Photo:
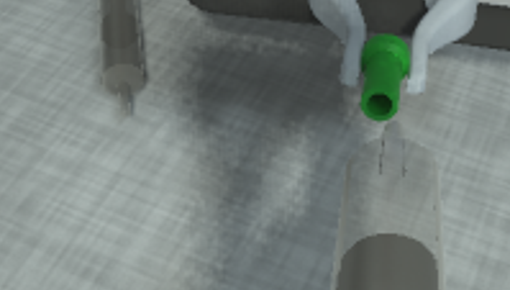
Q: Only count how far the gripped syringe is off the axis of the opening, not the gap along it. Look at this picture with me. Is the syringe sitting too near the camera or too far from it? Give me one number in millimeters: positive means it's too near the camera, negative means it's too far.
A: -1 mm

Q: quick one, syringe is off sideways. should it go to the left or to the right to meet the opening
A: to the left

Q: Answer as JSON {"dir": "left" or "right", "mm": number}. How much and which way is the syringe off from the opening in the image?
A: {"dir": "right", "mm": 3}

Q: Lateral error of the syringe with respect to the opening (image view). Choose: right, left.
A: Right

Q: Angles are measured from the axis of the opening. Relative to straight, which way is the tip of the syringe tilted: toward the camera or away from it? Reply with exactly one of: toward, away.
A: away

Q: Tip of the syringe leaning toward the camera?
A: No

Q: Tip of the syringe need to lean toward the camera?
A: Yes

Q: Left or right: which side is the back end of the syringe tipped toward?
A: Right
